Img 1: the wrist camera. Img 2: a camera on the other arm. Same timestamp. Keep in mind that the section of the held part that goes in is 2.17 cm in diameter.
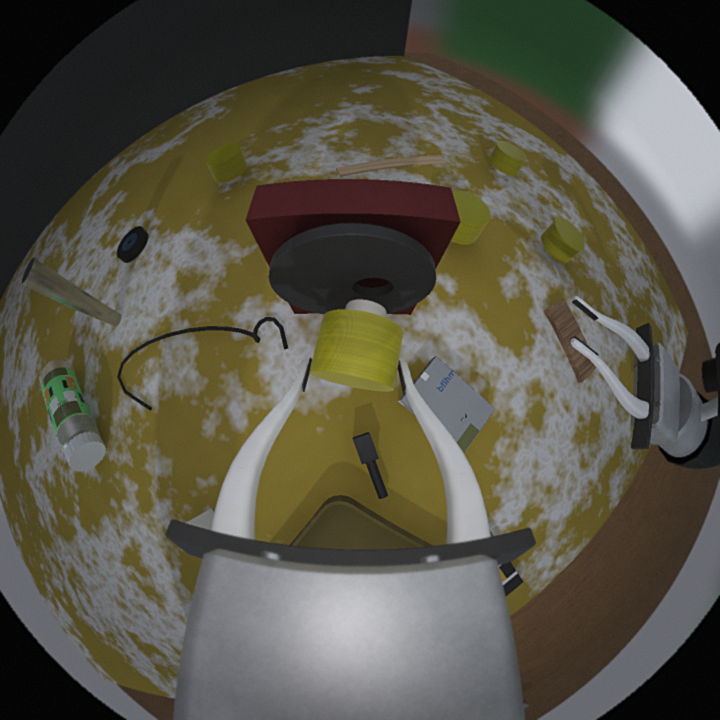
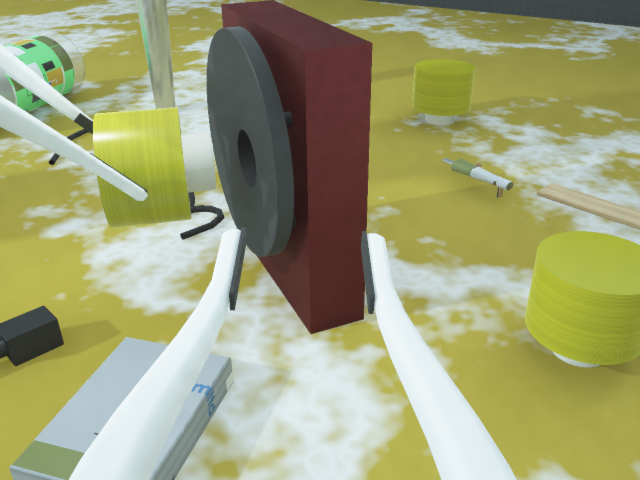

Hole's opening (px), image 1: (372, 287)
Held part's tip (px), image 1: (366, 308)
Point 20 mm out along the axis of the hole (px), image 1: (373, 321)
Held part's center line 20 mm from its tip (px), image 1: (359, 344)
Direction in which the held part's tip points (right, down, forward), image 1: [0.19, -0.96, 0.20]
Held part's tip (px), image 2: (212, 161)
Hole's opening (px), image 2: (246, 158)
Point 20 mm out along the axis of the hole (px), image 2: (195, 167)
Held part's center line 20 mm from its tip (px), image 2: (159, 166)
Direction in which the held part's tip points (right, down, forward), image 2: [0.98, -0.12, 0.18]
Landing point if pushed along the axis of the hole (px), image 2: (243, 156)
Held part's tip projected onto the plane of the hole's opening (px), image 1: (366, 288)
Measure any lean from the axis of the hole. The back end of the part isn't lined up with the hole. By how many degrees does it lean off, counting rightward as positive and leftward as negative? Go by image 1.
-11°
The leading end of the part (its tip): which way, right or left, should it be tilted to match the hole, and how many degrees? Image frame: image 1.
Left, 11°
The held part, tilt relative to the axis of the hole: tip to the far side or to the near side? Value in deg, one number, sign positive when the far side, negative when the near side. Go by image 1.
1
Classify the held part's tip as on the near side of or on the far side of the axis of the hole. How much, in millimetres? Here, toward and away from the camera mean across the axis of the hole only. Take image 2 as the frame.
Far side, 3.3 mm
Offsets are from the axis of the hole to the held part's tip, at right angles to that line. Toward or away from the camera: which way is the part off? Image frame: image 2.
Away from the camera
